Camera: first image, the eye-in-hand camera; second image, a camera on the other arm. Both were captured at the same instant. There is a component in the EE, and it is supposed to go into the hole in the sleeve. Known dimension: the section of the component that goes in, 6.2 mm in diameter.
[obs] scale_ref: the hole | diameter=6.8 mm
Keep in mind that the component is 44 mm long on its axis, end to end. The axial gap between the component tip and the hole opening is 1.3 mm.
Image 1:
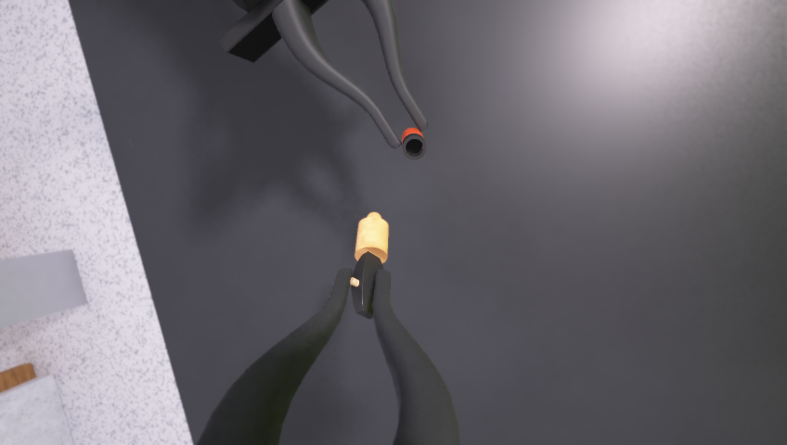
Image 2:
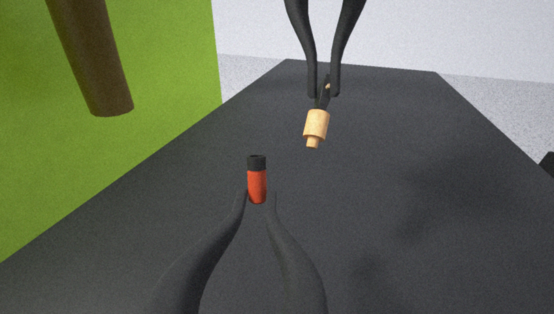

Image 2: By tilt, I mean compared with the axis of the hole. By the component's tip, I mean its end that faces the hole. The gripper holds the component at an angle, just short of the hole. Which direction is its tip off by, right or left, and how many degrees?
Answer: Left, 14 degrees
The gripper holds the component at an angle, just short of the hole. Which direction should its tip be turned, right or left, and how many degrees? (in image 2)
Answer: Right, 14 degrees
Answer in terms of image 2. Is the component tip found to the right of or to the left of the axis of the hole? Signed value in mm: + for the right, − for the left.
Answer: 29.1
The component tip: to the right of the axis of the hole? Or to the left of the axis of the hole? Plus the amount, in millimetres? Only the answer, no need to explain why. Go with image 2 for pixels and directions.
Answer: right, 29.1 mm
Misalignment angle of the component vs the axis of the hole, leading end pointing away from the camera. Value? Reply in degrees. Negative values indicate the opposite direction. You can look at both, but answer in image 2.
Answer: -22
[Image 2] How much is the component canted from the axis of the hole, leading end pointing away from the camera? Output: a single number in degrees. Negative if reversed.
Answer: -22
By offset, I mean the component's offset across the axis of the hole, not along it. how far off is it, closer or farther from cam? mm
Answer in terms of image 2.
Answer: farther, 15.3 mm
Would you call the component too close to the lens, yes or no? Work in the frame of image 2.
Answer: No
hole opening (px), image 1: (414, 147)
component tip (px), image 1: (374, 216)
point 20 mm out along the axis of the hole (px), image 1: (417, 159)
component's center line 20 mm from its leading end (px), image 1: (371, 255)
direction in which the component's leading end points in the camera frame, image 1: [0.02, -0.76, 0.65]
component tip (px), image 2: (311, 147)
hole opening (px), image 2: (256, 156)
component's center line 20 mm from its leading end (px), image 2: (318, 114)
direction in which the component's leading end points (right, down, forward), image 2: [-0.24, 0.96, -0.17]
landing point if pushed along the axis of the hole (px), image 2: (311, 150)
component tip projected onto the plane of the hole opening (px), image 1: (374, 215)
